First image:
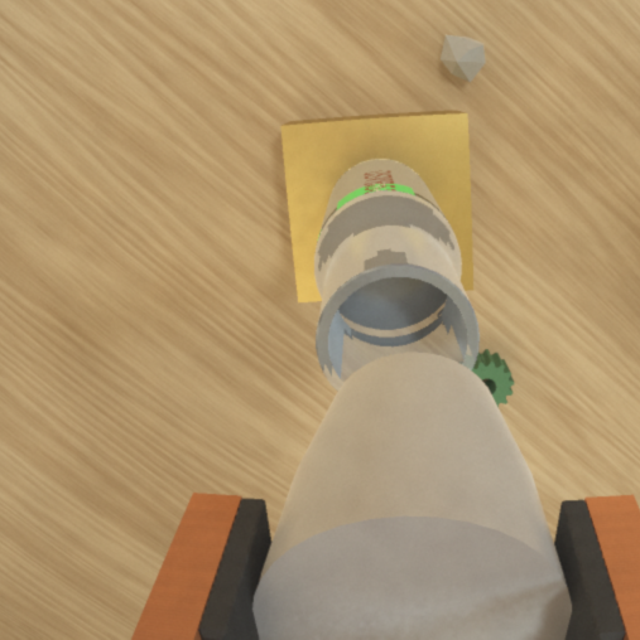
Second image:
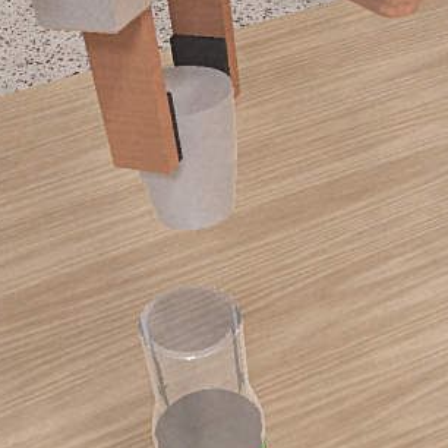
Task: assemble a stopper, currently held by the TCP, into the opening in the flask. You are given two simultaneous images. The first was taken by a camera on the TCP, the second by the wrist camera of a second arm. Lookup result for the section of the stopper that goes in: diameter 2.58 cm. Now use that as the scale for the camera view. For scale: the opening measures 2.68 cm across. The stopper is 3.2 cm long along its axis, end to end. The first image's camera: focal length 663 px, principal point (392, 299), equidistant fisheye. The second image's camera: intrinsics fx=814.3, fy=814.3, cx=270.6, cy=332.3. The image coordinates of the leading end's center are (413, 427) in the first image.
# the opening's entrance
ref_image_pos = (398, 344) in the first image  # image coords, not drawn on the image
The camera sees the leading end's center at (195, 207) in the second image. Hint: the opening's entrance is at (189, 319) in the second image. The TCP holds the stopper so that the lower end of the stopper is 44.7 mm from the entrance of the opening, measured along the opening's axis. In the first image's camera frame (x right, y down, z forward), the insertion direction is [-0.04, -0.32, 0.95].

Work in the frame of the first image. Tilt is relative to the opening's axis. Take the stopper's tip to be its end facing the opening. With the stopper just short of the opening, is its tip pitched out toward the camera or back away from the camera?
Out toward the camera

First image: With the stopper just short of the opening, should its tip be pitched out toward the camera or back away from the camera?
Back away from the camera

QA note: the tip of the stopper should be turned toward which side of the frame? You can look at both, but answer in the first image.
Left

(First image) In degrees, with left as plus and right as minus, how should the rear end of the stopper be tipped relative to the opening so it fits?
-4.7°

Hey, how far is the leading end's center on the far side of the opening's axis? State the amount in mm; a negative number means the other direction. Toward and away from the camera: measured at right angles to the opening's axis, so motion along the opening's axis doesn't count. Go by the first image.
-7.3

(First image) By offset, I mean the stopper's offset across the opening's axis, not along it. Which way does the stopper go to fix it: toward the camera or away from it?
Away from the camera, 7.3 mm.
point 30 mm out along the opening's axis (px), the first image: (408, 420)
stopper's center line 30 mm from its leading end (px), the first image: (412, 611)
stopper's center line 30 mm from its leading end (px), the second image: (176, 100)
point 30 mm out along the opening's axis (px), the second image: (176, 244)
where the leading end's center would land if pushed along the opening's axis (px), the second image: (212, 324)
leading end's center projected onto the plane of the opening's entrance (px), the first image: (396, 307)

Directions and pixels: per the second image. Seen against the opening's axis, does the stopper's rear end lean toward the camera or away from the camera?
away

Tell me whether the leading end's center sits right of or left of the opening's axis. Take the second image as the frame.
right

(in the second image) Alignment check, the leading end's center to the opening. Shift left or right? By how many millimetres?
left, 6.4 mm
